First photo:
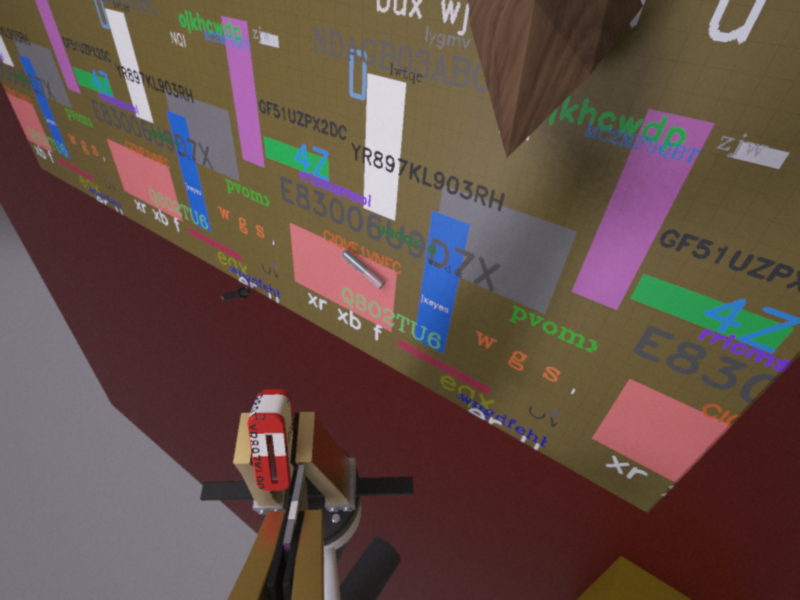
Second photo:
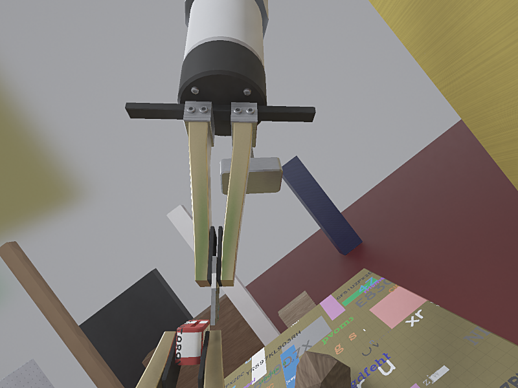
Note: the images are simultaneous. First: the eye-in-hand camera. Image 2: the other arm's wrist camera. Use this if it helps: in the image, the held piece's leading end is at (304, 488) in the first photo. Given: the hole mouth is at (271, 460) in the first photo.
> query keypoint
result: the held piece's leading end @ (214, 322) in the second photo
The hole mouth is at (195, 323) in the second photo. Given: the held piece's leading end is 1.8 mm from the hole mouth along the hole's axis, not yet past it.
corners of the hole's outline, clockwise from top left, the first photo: (265, 434), (272, 434), (278, 484), (271, 484)
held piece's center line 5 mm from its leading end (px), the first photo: (302, 498)
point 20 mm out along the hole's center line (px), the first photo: (259, 504)
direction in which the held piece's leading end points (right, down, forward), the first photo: [-0.06, -0.42, 0.91]
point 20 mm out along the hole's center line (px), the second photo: (197, 285)
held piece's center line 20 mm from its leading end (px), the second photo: (215, 281)
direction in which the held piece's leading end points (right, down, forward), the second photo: [0.02, 0.95, -0.30]
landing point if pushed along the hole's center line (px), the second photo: (214, 326)
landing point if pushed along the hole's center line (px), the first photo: (304, 484)
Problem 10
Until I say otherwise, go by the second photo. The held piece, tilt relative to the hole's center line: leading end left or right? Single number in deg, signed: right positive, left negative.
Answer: 0
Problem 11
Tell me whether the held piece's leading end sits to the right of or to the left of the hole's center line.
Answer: right
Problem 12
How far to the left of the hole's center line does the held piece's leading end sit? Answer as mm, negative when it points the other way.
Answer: -9.8
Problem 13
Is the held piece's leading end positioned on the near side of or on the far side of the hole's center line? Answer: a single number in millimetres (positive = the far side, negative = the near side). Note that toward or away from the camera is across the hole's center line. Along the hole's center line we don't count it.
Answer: -14.0
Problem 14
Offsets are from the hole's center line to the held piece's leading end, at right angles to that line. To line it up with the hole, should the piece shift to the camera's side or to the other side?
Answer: the other side
